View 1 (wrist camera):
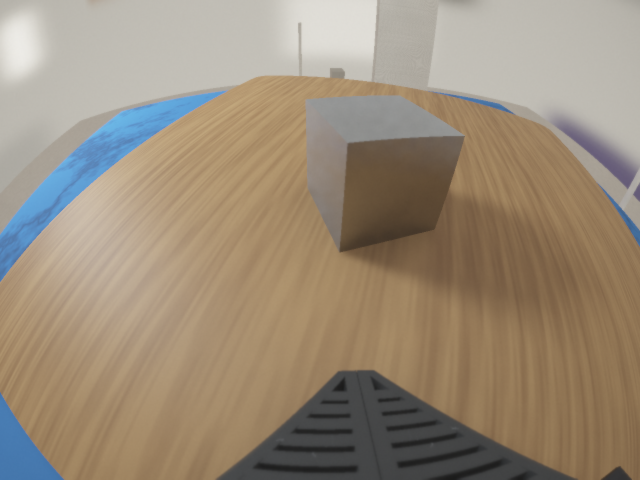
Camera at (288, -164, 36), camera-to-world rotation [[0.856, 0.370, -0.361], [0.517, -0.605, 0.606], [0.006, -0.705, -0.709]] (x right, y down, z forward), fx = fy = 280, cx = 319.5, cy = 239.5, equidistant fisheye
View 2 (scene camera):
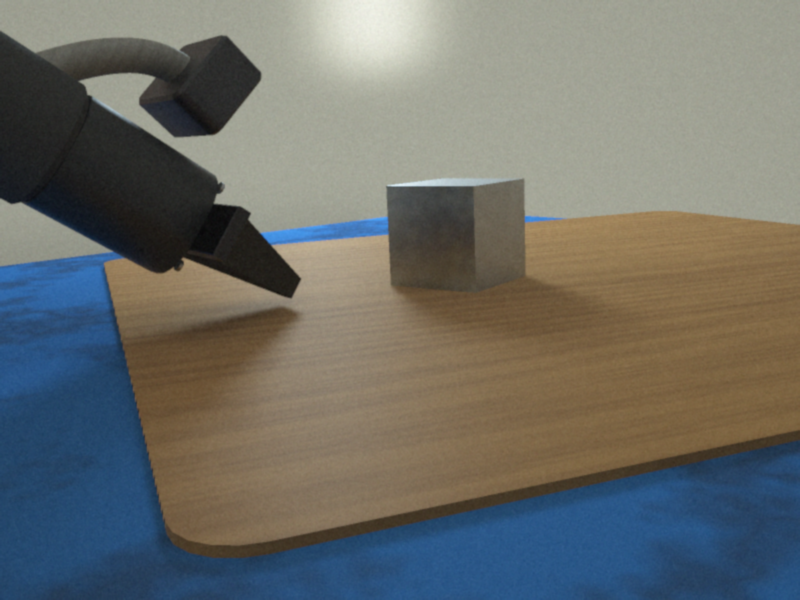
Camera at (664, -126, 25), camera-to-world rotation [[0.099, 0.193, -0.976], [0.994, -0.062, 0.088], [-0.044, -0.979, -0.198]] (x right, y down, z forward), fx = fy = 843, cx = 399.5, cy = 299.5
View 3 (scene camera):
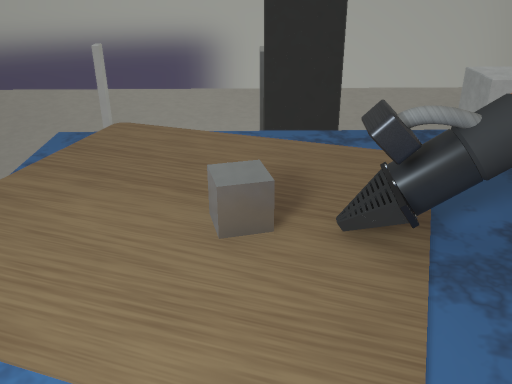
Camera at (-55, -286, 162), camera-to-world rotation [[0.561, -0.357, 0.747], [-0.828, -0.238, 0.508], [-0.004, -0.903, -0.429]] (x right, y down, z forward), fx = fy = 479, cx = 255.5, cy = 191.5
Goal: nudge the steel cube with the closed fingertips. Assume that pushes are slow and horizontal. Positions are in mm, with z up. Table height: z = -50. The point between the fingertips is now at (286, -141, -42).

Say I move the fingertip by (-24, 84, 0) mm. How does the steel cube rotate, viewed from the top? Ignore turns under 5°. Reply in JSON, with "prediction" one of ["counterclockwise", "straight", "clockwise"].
{"prediction": "counterclockwise"}

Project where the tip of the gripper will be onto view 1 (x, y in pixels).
(388, 198)

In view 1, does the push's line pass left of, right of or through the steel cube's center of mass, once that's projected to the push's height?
Right of it

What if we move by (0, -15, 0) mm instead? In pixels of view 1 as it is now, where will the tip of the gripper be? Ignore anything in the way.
(327, 429)

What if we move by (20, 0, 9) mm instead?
(429, 407)

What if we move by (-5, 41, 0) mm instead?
(394, 278)

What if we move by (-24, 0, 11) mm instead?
(280, 329)
